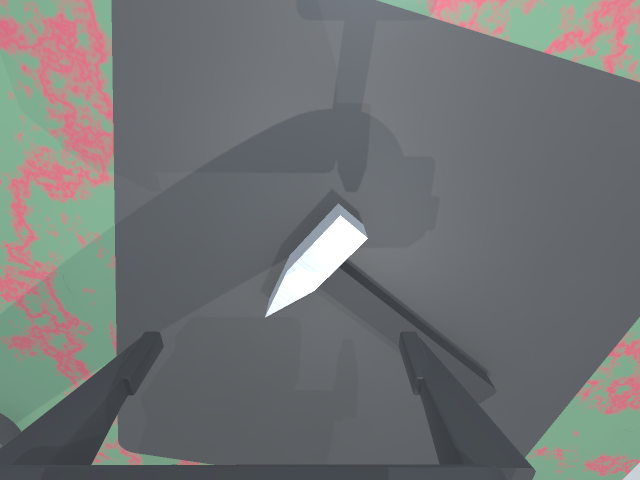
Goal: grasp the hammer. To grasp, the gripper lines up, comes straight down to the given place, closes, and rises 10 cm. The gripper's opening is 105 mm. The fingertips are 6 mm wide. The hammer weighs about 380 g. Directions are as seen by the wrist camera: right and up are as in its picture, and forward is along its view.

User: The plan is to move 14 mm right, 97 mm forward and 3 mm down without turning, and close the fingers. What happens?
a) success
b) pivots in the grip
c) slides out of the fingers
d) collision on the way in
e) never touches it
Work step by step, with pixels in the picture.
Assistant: Open fingertips: [245, 303] and [385, 303]
Their height above the table: 13 mm
Way in: a finger hits the hammer at [395, 311].
Answer: d

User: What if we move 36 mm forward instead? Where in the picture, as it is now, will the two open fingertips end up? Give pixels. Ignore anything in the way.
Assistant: [194, 319] and [383, 319]

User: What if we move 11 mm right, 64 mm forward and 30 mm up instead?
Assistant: [228, 262] and [391, 262]
